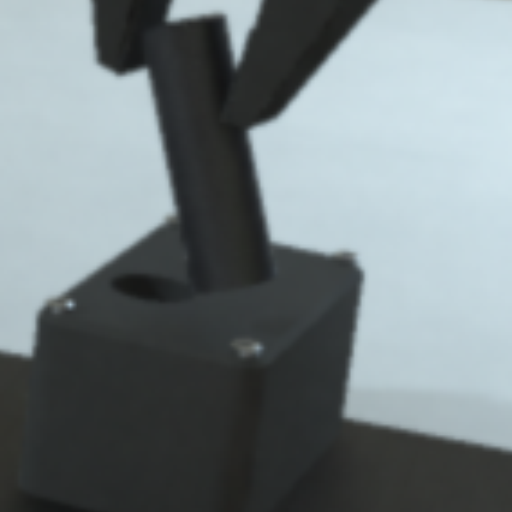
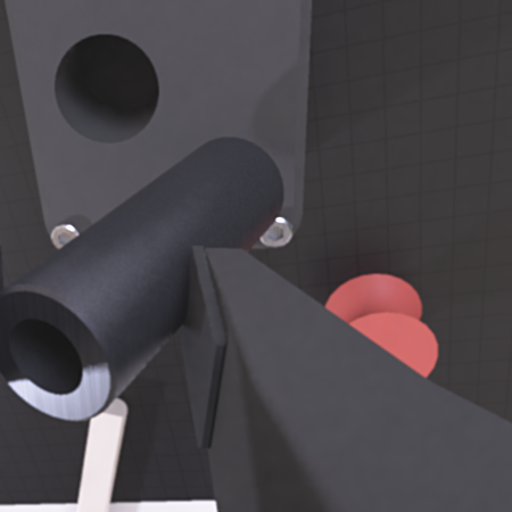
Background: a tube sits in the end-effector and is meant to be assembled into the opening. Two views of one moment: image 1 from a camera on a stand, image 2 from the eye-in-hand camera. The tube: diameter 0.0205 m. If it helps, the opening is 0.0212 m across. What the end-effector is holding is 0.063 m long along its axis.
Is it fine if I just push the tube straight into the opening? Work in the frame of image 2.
No. Swing the tube's tail end 19.4° right and 5.5° towards the camera, pivoting on its tip. Move the tube 29.3 mm left and 6.9 mm towards the camera. Then push it straight in.

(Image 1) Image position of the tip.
(234, 282)

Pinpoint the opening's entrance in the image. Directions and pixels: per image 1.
(153, 288)

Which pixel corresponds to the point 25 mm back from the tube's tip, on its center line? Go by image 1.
(213, 178)

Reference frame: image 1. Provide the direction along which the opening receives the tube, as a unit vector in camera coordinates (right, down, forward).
[-0.09, 0.96, 0.25]

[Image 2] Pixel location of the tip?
(231, 190)

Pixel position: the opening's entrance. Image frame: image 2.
(106, 90)

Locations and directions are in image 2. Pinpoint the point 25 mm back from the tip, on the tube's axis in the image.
(174, 242)

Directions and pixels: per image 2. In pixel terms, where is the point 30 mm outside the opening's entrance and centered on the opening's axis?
(72, 141)

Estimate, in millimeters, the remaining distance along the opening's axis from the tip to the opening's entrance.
11.4 mm

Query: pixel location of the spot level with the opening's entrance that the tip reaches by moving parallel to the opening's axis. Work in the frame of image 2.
(233, 168)

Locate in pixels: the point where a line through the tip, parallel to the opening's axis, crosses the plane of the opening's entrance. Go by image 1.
(228, 328)
